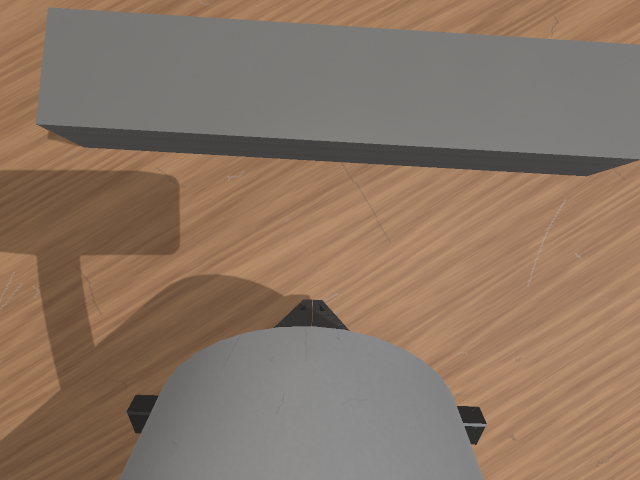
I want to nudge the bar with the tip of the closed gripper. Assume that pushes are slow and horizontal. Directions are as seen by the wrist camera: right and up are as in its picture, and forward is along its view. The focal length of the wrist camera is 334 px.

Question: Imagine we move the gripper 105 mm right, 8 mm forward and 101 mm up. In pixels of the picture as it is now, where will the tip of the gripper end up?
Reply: (557, 73)

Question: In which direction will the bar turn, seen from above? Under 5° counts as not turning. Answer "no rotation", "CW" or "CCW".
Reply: CCW
